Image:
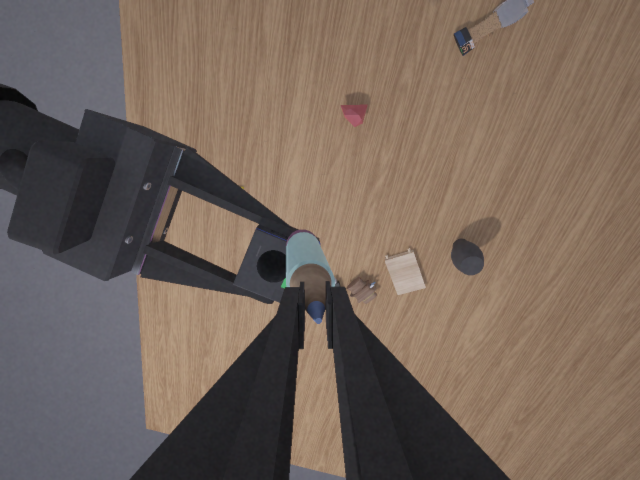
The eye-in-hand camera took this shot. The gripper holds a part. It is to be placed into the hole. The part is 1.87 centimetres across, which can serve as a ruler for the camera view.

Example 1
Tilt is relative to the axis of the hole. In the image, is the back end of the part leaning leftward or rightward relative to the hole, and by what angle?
Rightward, 3°

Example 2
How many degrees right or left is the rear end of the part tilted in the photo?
3° right.

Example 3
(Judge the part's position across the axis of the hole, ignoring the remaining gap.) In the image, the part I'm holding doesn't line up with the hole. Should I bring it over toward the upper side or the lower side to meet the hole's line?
lower

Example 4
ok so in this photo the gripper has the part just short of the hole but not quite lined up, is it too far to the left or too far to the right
too far to the right

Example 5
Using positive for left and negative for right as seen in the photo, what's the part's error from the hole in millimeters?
-17.3 mm

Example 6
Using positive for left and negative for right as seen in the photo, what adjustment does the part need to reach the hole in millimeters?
+17.3 mm
